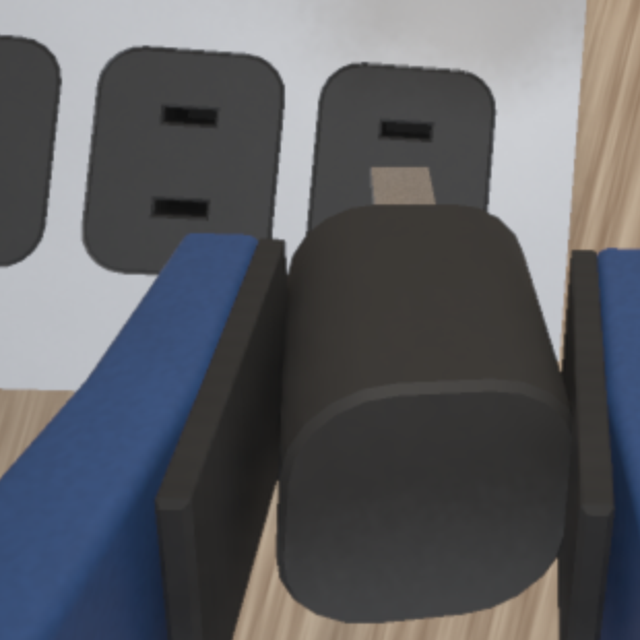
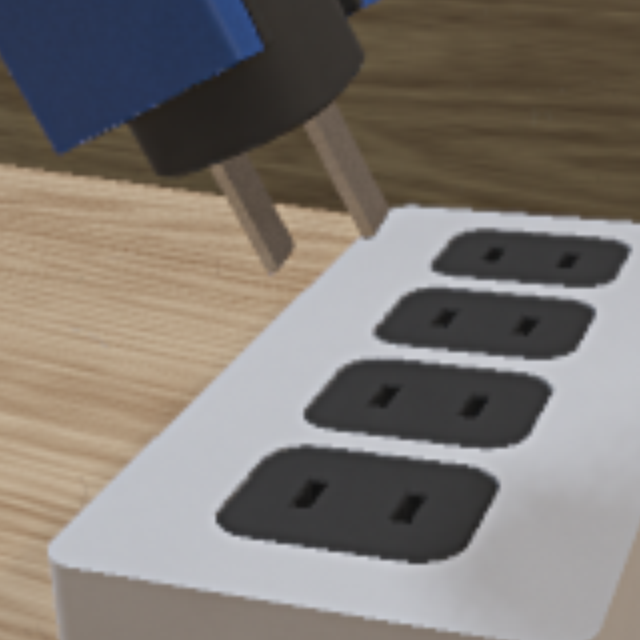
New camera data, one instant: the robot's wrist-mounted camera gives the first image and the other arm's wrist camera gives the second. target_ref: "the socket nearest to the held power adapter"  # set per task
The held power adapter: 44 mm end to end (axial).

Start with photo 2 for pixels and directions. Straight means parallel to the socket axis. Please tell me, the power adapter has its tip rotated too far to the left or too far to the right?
Too far to the right.
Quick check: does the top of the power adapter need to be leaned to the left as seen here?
No.
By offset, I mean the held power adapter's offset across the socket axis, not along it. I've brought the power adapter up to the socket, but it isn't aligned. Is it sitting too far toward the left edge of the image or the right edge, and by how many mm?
The left edge, 2.3 mm
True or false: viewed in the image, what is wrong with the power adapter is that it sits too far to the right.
False
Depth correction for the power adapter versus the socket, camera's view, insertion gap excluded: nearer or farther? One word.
nearer
